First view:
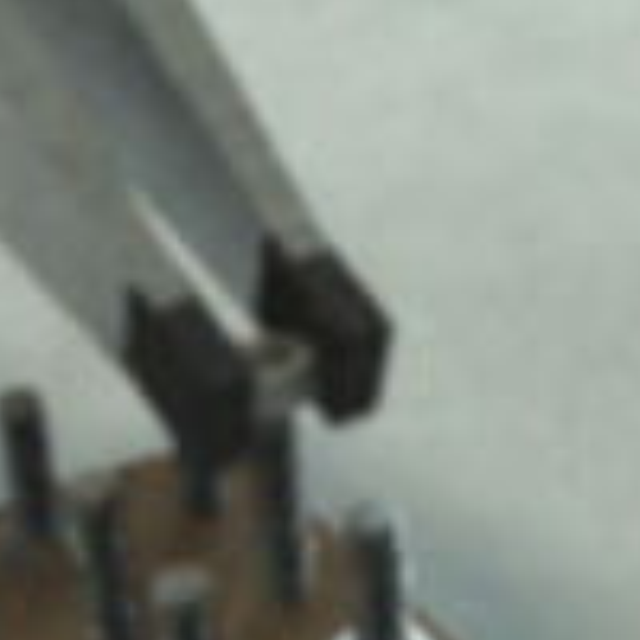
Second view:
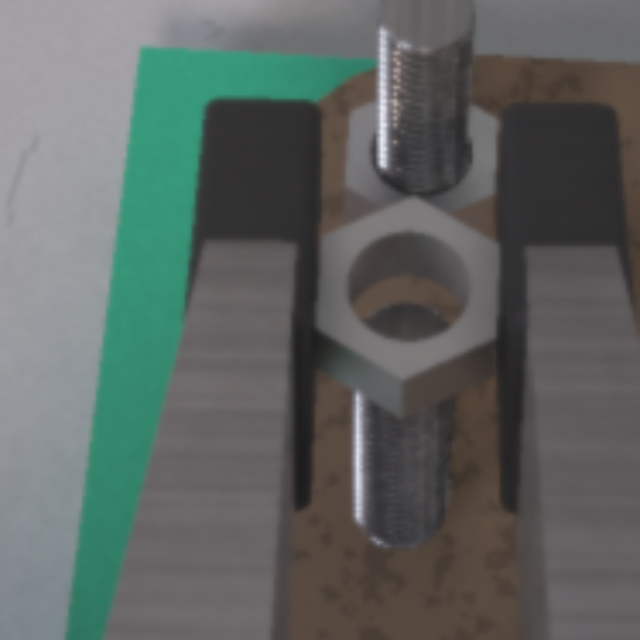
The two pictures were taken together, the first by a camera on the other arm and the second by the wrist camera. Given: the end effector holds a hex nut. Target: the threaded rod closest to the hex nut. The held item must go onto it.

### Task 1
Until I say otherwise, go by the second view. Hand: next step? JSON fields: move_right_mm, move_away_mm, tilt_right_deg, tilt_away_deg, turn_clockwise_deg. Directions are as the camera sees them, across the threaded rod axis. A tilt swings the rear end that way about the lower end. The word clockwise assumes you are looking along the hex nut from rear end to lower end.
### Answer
{"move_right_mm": 0.0, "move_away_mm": 0.3, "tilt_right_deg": 0, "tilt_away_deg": 0, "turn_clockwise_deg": 0}
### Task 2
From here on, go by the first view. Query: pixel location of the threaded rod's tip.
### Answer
(270, 422)
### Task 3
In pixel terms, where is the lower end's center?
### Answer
(266, 399)
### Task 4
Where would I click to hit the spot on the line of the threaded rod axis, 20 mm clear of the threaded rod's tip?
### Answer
(252, 251)
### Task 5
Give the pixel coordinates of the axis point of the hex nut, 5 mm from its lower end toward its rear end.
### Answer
(262, 358)
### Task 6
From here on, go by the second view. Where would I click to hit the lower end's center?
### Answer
(407, 329)
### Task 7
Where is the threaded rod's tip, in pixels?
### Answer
(406, 346)
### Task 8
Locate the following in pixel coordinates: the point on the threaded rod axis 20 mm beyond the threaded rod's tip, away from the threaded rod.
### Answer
(411, 167)
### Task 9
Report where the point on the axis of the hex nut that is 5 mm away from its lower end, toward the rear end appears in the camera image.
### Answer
(408, 287)
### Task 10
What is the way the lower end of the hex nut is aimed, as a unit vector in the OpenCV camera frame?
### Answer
[-0.03, 0.56, 0.83]
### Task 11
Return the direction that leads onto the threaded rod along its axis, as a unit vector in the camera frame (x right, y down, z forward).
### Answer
[-0.03, 0.56, 0.83]
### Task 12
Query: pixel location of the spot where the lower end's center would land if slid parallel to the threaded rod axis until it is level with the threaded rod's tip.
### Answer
(406, 351)
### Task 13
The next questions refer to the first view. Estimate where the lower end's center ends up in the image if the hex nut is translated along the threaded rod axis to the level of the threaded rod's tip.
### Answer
(268, 421)
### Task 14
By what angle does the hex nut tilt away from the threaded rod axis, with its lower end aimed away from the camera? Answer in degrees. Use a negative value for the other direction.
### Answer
0
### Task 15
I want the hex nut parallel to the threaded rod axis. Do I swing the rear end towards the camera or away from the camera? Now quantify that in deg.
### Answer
0 degrees
